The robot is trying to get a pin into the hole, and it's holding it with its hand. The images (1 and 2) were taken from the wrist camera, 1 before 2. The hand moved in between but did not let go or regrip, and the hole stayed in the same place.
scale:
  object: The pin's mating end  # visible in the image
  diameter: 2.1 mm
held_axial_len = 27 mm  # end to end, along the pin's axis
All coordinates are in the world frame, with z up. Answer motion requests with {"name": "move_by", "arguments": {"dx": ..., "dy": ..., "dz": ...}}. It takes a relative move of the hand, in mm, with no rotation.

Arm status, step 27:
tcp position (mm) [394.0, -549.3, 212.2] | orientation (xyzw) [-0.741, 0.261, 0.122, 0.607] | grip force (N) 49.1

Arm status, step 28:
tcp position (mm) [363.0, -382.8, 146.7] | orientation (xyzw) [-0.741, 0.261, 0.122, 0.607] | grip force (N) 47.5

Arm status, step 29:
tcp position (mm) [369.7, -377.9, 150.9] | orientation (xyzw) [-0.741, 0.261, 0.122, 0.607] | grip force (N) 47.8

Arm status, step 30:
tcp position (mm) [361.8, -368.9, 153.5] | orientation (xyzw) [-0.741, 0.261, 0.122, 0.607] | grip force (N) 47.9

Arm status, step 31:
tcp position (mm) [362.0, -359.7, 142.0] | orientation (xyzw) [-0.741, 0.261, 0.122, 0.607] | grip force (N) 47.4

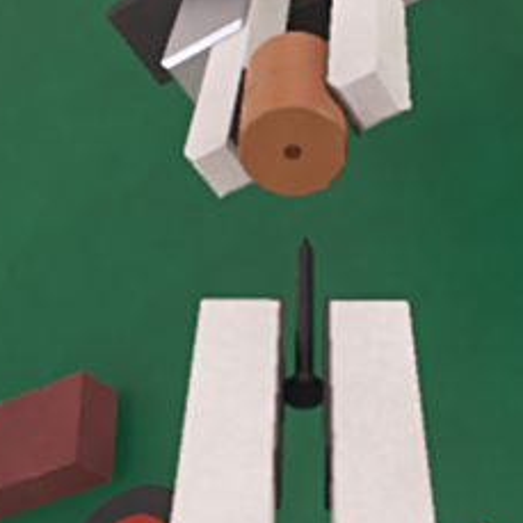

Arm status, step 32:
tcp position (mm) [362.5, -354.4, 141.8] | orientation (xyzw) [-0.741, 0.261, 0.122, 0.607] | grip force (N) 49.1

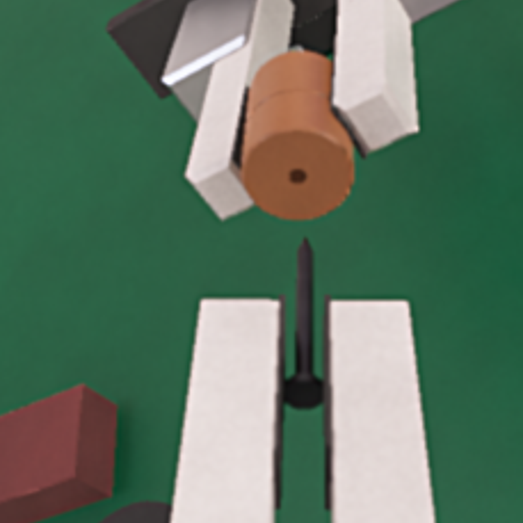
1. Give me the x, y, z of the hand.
[362.5, -354.4, 141.8]

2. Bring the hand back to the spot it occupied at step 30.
{"name": "move_by", "arguments": {"dx": -0.7, "dy": -14.5, "dz": 11.7}}
